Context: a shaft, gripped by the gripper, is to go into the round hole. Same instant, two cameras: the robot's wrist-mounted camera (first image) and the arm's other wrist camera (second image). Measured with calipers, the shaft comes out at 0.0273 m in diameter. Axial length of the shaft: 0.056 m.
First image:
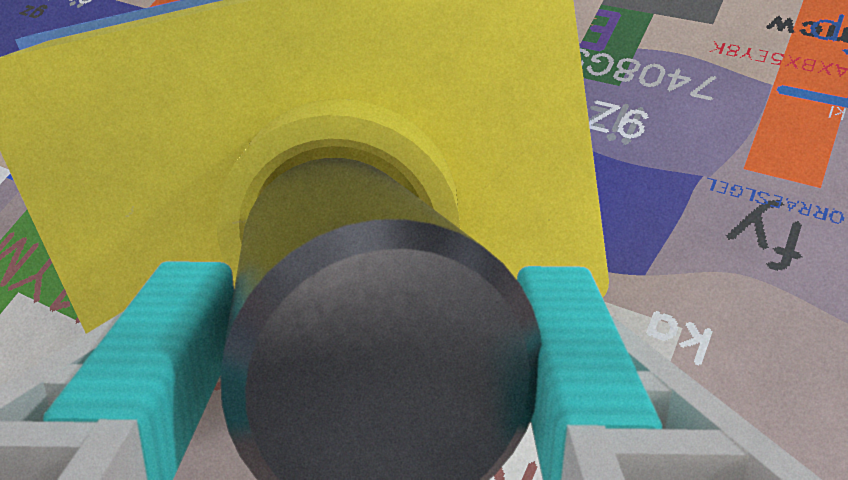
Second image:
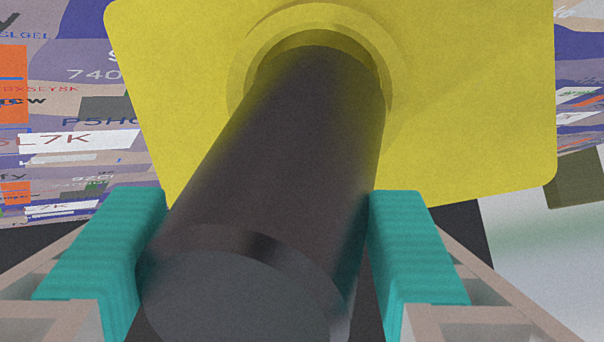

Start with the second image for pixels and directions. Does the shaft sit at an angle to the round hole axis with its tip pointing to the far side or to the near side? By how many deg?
near side, 11 degrees

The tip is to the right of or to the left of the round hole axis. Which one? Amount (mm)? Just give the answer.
right, 0.2 mm

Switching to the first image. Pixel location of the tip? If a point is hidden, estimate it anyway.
(333, 244)

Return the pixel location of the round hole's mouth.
(338, 234)

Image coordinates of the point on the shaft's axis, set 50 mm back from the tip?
(381, 362)

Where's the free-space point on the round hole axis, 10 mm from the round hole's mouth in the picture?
(331, 261)

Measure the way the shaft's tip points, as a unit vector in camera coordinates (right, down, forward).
[-0.20, -0.20, 0.96]

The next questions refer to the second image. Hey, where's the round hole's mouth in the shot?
(317, 98)

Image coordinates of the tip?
(319, 105)

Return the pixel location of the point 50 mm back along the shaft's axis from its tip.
(248, 285)

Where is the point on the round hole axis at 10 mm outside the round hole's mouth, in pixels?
(319, 112)

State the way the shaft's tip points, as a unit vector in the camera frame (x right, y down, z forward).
[0.21, -0.56, 0.80]

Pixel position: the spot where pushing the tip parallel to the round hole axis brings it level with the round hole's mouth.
(319, 99)

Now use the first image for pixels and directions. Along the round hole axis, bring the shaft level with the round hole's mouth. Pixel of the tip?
(336, 233)

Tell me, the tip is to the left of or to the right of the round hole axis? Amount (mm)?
left, 0.3 mm

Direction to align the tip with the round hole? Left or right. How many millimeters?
right, 0.3 mm

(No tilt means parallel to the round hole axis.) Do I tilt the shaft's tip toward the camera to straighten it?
Yes.
